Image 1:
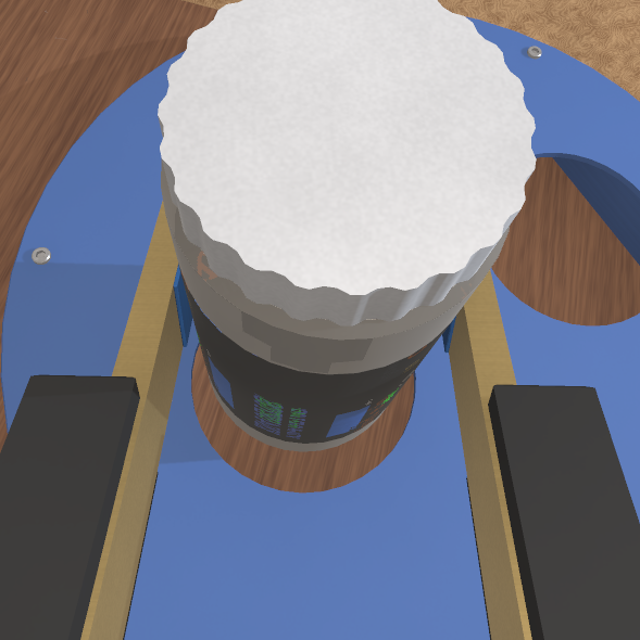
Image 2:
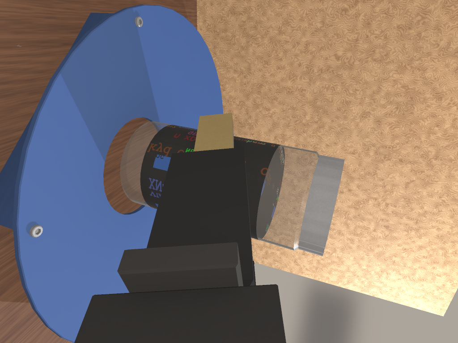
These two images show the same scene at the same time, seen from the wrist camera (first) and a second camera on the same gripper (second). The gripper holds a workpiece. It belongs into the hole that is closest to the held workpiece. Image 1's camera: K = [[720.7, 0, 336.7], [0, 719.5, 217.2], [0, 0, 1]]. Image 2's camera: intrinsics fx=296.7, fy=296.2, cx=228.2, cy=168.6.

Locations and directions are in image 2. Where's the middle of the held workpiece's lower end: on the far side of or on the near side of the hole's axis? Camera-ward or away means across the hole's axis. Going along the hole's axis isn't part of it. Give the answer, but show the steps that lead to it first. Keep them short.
Image 2: leading end at (147, 162), hole at (138, 166)
Image 1: leading end at (304, 353), hole at (305, 374)
Let g be the gap along the axis, d the offset away from image 2's camera, and s the offset downward in image 2
s ≈ -3.8 mm
In image 2 it looks 4.5 mm out along the axis: 0.83 g + 0.56 d + 0.01 s = 4.5
In image 1 it looks 5.6 mm out along the axis: 0.29 g + 0.78 d - 0.55 s = 5.6
Solving: g = 3.2 mm, d = 3.3 mm
Answer: far side
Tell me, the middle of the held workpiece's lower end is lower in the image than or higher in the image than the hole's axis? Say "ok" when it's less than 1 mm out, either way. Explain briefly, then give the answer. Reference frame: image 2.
Leading end at (147, 162), hole at (138, 166)
Gap along the axis ≈ 3.1 mm
Pushed straight in, it lands at (143, 161)
Its miss has a component of 5.9 px toward the top of the picture
Scale that way ≈ 1.55 px/mm
Offset = 5.9 / 1.55 = 3.8 mm
Answer: higher
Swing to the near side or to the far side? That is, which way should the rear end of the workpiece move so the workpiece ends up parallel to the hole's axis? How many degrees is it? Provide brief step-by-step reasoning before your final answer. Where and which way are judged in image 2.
Leading end at (147, 162)
50 mm back along its center line: (216, 179)
If it were straight, that would be at (218, 176)
The difference has a component of 0.9 px to the near side
At about 0.56 px/mm, that's 0.9 / 0.56 = 1.6 mm
Its rear end leans asin(1.6 / 50) = 2° that way, so its leading end points to the far side
Answer: far side, 2 deg
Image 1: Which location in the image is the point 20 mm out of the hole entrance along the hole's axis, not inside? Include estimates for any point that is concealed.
(309, 351)
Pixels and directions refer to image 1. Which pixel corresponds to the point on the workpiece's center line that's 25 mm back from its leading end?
(310, 325)
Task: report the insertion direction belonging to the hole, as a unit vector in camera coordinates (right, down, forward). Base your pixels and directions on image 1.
[-0.09, 0.48, 0.87]
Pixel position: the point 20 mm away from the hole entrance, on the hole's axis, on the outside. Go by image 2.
(165, 172)
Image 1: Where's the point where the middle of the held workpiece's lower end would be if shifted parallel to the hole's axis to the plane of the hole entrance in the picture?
(304, 356)
